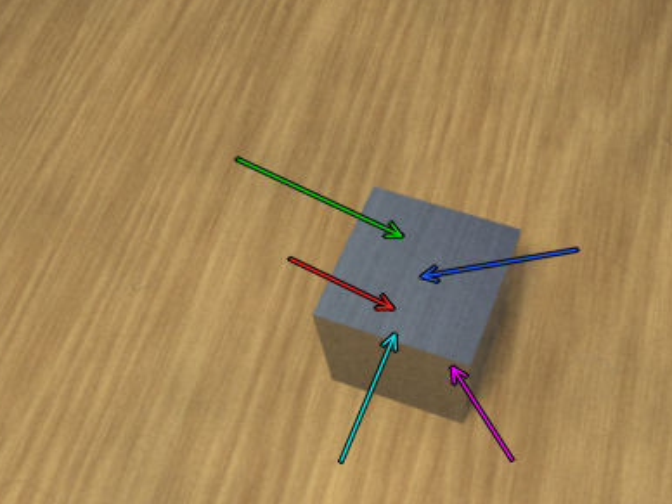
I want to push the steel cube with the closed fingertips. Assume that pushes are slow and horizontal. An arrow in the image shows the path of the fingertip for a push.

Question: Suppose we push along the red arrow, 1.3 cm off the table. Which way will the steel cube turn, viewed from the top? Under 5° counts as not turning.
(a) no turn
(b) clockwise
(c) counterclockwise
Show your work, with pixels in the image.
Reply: The push goes from [289, 258] to [392, 307].
In the image, it goes mostly right.
The center of mass is at [420, 309]. Projected to the push's height, it's at [420, 319].
The push's line passes through the center of mass.
Pushing right, through the center of mass, slides it with almost no turn.
Answer: a
